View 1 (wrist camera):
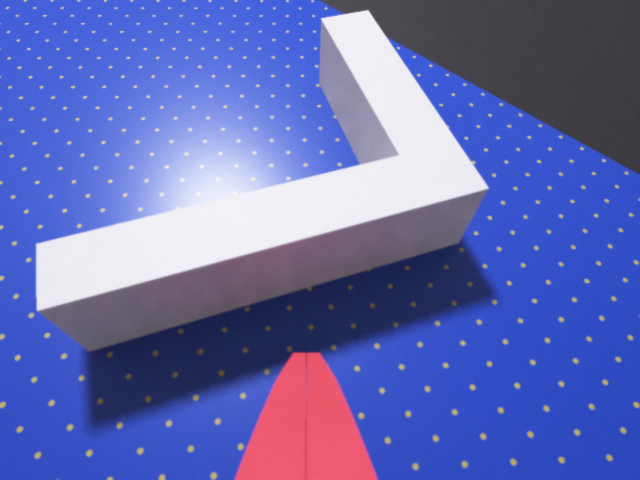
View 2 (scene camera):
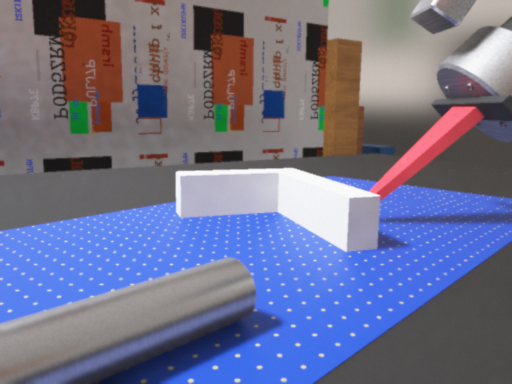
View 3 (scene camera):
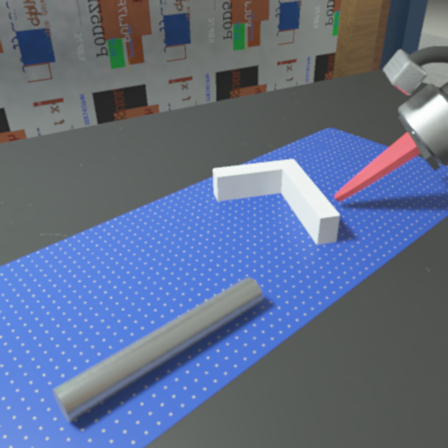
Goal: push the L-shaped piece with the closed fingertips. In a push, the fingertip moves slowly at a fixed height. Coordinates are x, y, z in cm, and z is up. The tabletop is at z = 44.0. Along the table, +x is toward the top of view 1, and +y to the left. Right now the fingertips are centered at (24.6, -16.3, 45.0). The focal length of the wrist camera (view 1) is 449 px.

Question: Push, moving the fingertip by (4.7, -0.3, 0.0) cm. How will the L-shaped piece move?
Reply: It slides along with almost no turn.

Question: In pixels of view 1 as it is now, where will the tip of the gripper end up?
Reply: (318, 220)

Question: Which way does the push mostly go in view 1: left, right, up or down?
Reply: up

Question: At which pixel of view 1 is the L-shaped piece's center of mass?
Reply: (320, 185)

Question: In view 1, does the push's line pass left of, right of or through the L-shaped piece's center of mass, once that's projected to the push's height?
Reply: Through it
